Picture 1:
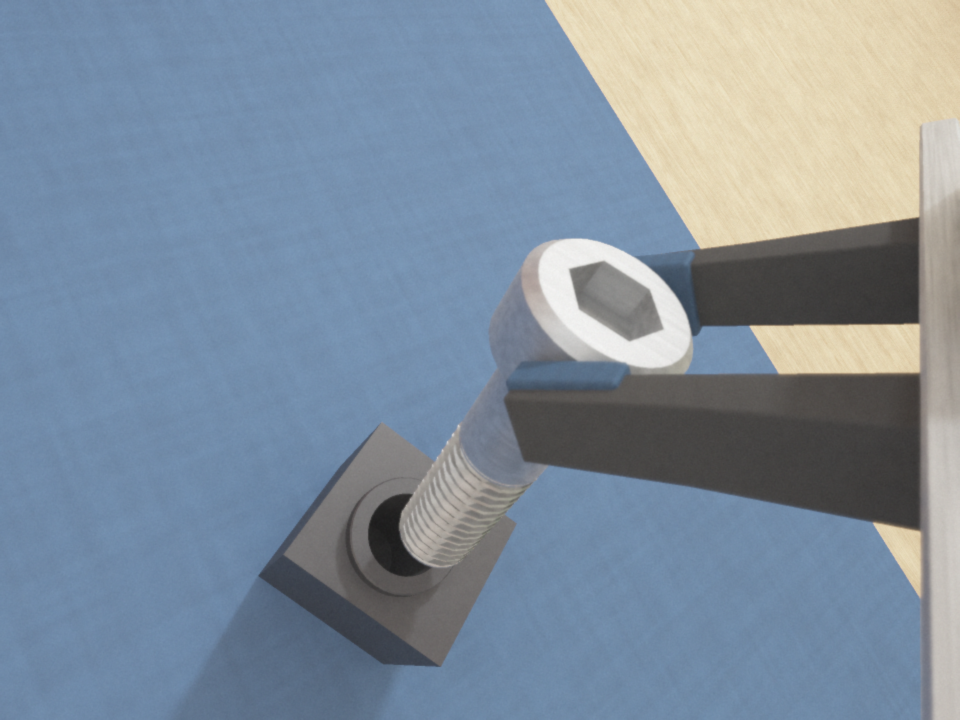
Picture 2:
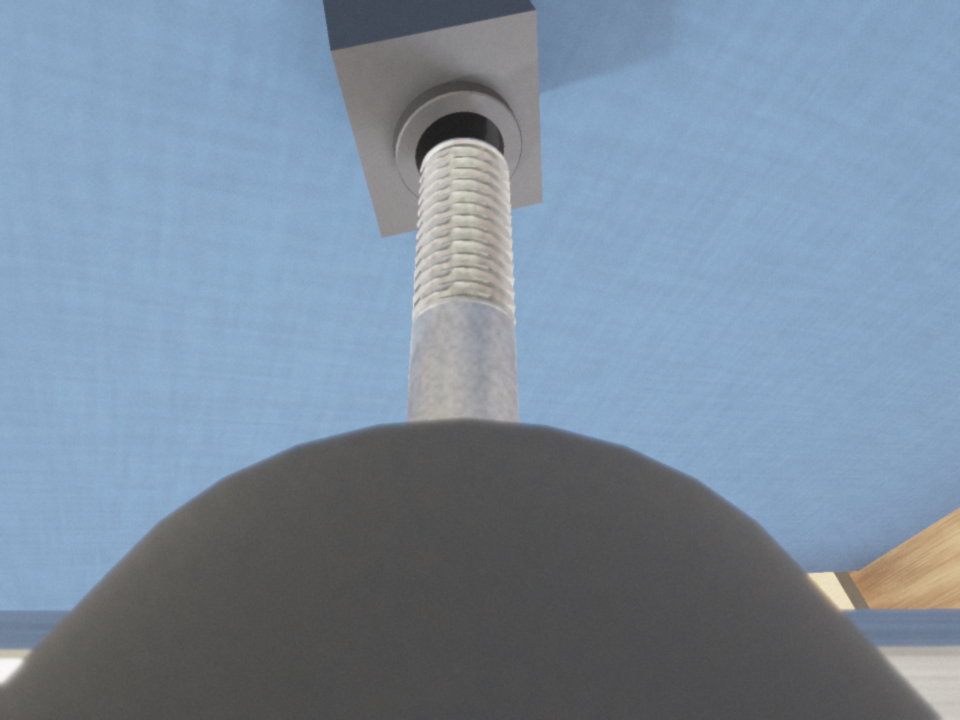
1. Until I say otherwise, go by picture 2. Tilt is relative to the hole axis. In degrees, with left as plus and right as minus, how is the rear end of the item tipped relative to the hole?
+14.1°
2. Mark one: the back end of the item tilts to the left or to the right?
left
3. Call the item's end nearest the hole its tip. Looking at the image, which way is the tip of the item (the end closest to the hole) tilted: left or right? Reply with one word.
right
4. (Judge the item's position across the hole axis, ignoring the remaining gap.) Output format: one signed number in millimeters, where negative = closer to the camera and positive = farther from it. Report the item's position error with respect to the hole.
-4
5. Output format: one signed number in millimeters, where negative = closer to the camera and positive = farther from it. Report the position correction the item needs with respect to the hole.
4
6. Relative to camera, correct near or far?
Far
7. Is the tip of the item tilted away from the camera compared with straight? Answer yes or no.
no
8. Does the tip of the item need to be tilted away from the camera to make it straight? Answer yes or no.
yes
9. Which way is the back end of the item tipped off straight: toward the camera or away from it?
The back end is tipped away from the camera.
